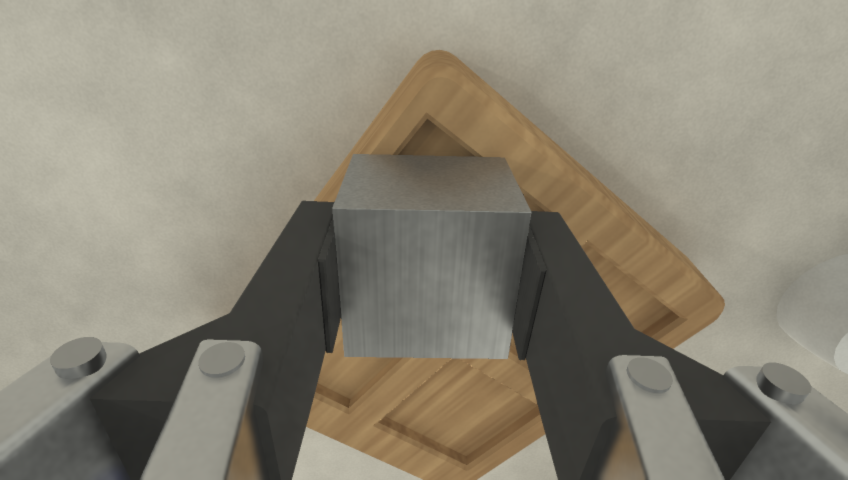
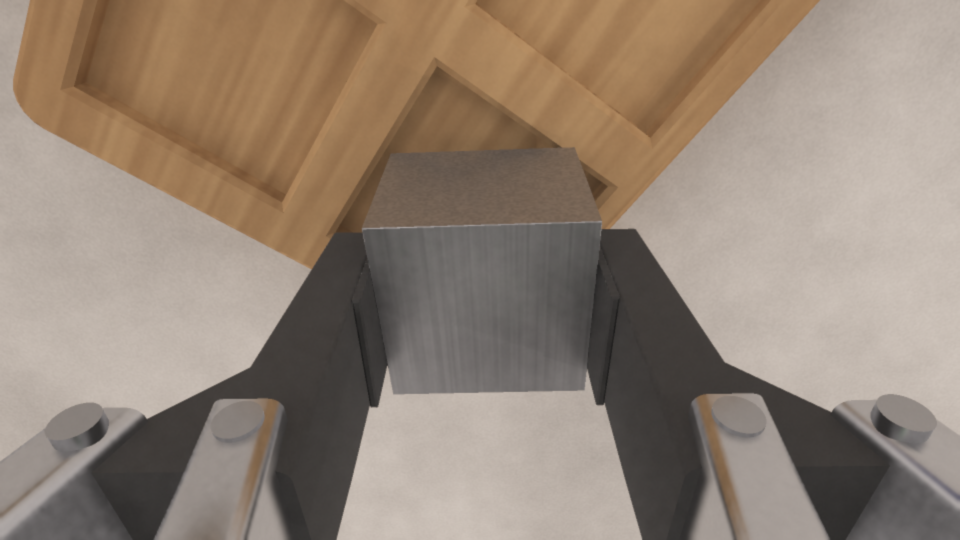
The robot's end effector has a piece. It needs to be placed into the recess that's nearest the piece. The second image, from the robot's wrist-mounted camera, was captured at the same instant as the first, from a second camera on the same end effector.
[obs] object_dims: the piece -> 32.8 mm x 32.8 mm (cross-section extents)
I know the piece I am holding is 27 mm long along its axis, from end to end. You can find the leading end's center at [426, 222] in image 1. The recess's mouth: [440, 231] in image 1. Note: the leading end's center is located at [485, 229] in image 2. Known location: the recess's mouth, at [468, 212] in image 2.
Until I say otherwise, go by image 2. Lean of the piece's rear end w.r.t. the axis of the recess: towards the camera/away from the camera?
Away
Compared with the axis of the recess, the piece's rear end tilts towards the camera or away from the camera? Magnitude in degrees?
Away, 2 degrees
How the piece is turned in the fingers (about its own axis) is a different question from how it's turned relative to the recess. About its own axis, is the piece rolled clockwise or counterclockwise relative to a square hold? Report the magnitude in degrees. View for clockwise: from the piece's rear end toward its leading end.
Counterclockwise, 1 degree
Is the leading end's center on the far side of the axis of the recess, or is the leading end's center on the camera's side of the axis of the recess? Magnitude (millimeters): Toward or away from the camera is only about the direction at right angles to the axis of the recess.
Far side, 3.0 mm
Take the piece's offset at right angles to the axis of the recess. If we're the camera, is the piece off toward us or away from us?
away from us
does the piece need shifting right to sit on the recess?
no
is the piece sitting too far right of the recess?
yes
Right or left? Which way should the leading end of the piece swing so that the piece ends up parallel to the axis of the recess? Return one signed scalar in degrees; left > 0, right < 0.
0
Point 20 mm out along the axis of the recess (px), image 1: [442, 282]
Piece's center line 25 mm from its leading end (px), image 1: [428, 284]
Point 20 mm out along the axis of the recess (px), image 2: [465, 265]
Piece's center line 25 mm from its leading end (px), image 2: [485, 309]
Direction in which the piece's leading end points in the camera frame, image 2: [0.01, -0.56, 0.83]
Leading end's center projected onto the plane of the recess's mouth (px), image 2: [485, 226]
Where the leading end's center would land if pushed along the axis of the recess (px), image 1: [426, 219]
